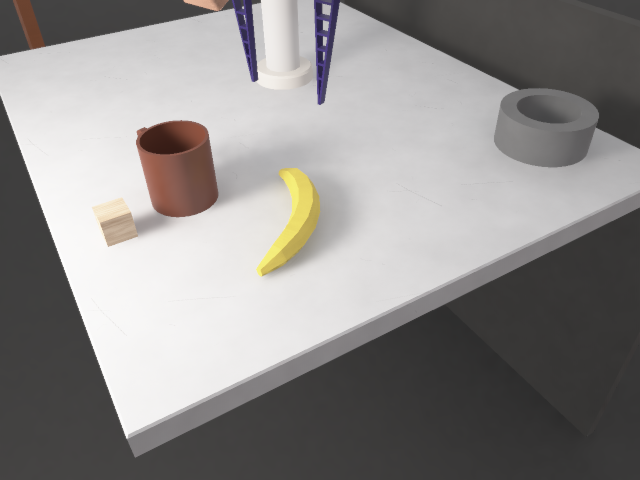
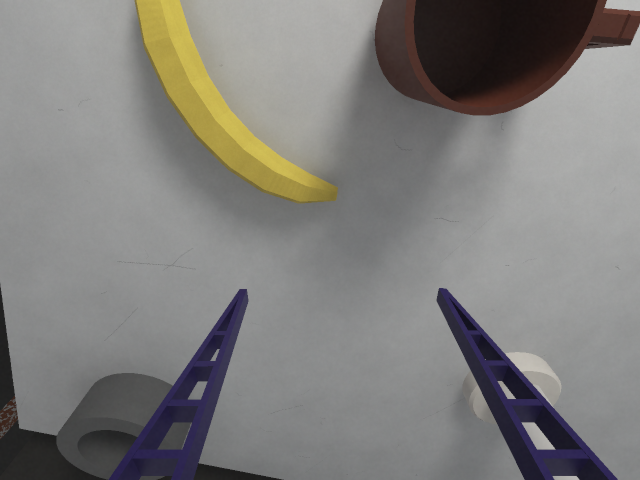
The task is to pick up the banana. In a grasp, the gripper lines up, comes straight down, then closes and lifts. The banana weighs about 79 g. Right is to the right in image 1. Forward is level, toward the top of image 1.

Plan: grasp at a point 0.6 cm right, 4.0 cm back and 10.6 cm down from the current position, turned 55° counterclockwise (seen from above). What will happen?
A finger hits the table on the way in.
